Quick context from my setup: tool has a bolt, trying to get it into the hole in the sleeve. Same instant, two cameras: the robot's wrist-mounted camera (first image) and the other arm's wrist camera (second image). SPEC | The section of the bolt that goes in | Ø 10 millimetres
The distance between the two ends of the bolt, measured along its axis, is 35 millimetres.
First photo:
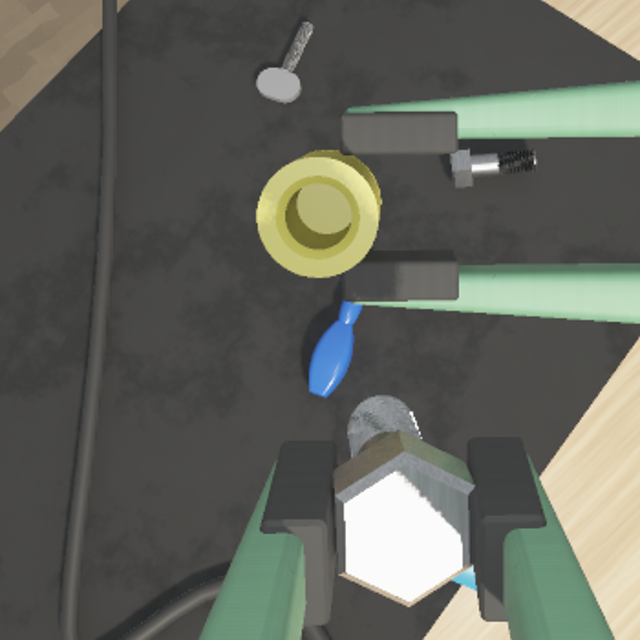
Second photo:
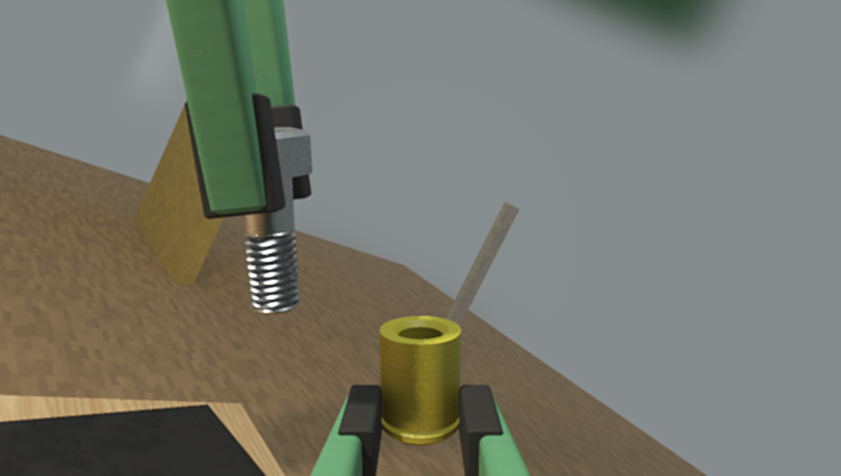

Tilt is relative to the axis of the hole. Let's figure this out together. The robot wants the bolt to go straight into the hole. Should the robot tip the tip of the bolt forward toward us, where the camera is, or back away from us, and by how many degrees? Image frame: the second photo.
Forward toward us, 6 degrees.
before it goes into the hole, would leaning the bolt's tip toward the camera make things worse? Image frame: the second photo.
no
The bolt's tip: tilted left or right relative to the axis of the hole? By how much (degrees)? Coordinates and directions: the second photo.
right, 1°
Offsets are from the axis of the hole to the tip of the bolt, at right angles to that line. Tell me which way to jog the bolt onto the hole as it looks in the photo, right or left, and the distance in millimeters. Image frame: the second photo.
Right, 30.7 millimeters
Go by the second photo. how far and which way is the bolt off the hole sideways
30.7 mm left
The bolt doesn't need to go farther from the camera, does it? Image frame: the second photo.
Yes, it does.
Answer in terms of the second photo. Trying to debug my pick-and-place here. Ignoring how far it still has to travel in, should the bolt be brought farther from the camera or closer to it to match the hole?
Farther
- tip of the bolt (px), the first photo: [381, 426]
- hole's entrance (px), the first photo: [317, 217]
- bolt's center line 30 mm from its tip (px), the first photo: [402, 512]
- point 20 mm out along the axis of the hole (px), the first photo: [305, 236]
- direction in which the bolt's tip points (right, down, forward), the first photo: [-0.11, -0.10, 0.99]
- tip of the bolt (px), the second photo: [276, 305]
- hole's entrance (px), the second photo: [420, 329]
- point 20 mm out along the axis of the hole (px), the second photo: [420, 242]
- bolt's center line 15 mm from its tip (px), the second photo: [270, 234]
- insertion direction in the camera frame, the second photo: [0.00, 0.98, 0.17]
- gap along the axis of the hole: 8.6 mm
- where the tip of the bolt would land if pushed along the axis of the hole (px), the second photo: [278, 344]
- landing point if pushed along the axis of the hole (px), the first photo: [382, 407]
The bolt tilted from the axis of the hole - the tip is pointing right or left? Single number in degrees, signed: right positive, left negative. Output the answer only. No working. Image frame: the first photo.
-6
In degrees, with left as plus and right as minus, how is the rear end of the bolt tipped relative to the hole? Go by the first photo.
-6°
